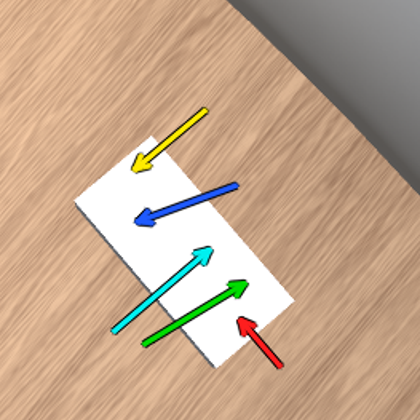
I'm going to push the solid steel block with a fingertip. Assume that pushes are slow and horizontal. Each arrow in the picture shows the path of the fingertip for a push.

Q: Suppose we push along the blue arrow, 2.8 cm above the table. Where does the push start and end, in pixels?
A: From (235, 185) to (138, 221)

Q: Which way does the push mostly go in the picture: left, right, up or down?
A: left

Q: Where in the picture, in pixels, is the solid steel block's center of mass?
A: (182, 253)

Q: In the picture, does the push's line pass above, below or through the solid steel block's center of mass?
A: Above it

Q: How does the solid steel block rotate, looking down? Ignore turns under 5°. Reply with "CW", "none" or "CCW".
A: CCW
